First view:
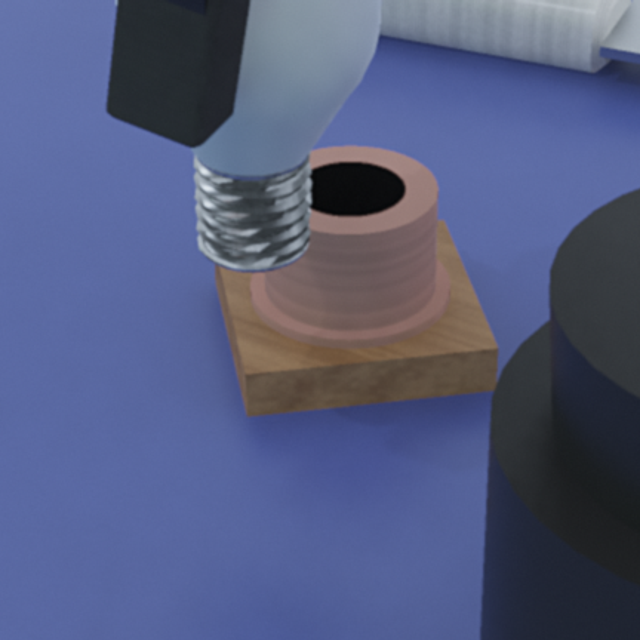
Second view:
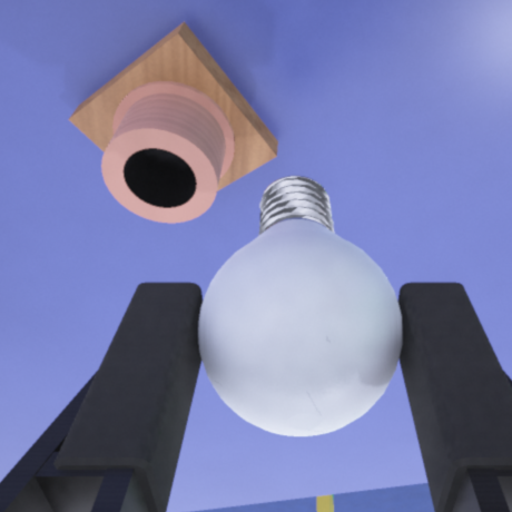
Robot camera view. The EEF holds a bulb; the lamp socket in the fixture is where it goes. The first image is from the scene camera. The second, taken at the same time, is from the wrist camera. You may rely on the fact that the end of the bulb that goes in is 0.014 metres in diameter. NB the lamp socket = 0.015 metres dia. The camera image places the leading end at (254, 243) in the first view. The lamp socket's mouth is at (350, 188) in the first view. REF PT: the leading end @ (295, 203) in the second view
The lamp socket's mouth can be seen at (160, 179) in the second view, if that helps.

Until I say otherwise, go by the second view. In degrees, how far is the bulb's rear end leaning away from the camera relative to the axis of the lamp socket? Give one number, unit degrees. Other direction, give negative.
-2

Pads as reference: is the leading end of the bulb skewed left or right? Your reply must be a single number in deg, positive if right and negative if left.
-2

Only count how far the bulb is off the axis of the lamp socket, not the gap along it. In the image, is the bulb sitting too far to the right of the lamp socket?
Yes

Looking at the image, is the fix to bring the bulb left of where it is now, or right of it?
The fix is to bring it left.

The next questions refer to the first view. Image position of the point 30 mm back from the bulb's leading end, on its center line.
(249, 21)

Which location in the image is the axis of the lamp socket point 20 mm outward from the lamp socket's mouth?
(349, 52)

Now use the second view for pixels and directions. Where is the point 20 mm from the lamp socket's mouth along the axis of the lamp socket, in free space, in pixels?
(135, 245)

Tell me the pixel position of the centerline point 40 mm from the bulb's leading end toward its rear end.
(302, 378)

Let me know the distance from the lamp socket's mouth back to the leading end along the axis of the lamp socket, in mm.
7.1 mm

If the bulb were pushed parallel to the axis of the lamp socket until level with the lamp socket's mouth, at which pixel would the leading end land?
(295, 182)

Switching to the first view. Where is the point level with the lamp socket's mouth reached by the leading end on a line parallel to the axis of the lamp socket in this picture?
(255, 292)

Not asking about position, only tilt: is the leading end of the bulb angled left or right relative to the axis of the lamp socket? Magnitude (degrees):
Left, 1°
